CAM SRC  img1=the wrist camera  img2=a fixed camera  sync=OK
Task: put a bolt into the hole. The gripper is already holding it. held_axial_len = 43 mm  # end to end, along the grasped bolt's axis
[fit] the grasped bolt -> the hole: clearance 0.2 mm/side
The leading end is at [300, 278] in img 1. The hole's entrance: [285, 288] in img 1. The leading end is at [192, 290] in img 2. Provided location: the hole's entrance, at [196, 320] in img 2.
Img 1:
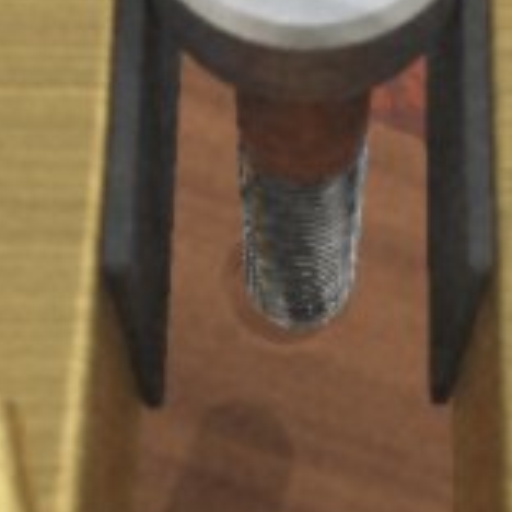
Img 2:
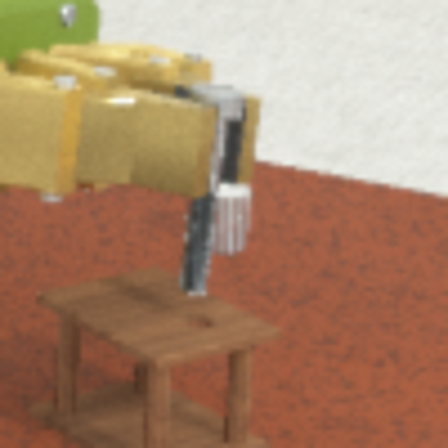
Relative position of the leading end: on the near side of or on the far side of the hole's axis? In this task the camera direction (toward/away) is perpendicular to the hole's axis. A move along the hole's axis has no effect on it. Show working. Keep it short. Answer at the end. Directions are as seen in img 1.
Img 1: leading end at [300, 278], hole at [285, 288]
Img 2: leading end at [192, 290], hole at [196, 320]
Let g be the gap along the axis, d the offset away from img 1's camera, and s the offset to the right in img 1
s ≈ 0.6 mm
In img 1 it looks 0.8 mm out along the axis: 0.32 g + 0.95 d - 0.01 s = 0.8
In img 2 it looks 6.2 mm out along the axis: 0.92 g - 0.29 d - 0.25 s = 6.2
Solving: g = 6.5 mm, d = -1.3 mm
Answer: Near side
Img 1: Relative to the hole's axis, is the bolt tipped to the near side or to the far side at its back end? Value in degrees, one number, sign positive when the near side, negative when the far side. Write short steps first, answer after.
Leading end at [300, 278]
30 mm back along its center line: [304, 52]
If it were straight, that would be at [395, 53]
The difference has a component of 31.8 px to the near side
At about 21.86 px/mm, that's 31.8 / 21.86 = 1.5 mm
Its back end leans asin(1.5 / 30) = 3° that way, so its leading end points to the far side
Answer: +3
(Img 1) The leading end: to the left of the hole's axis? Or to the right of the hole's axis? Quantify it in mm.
0.6 mm right
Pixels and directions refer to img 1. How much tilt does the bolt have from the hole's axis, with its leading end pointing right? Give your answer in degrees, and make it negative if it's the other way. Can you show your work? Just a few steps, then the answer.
Leading end at [300, 278]
30 mm back along its center line: [304, 52]
If it were straight, that would be at [395, 53]
The difference has a component of 83.9 px left
At about 24.51 px/mm, that's 83.9 / 24.51 = 3.4 mm
Its back end leans asin(3.4 / 30) = 7° that way, so its leading end points right
Answer: +7
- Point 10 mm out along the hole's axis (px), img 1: [308, 231]
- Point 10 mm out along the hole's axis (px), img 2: [199, 275]
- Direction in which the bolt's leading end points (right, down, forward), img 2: [-0.08, 0.97, 0.22]
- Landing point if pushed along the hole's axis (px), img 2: [190, 318]
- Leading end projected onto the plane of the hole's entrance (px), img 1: [286, 312]
